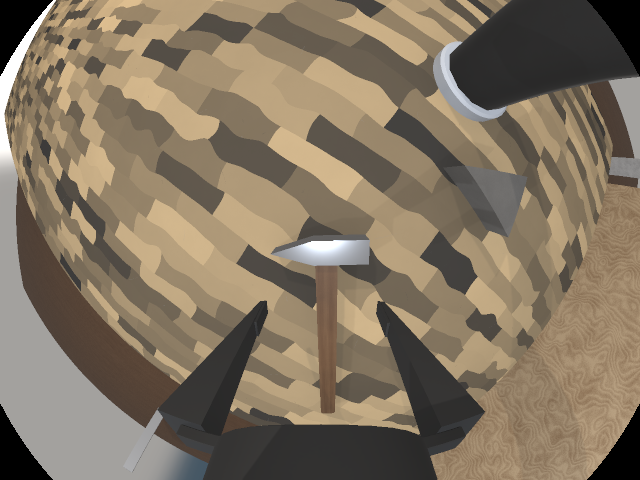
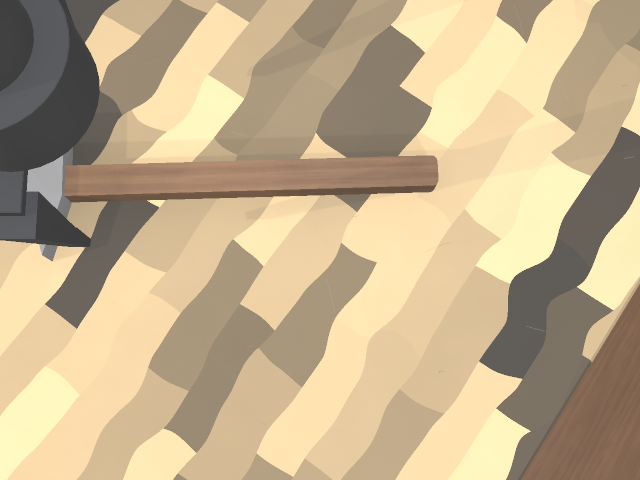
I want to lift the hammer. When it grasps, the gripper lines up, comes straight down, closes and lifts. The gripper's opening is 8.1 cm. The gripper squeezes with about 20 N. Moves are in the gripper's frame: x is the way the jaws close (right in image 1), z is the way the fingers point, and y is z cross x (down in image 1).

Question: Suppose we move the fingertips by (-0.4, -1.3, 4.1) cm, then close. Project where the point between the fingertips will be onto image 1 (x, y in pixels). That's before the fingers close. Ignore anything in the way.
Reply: (317, 271)

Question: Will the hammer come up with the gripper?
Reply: Yes

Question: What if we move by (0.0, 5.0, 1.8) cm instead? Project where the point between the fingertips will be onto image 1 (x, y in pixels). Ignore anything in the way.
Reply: (321, 343)

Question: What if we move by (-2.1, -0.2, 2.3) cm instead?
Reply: (296, 291)

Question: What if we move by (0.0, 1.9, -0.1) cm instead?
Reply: (322, 329)

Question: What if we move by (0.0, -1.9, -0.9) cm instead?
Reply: (322, 291)
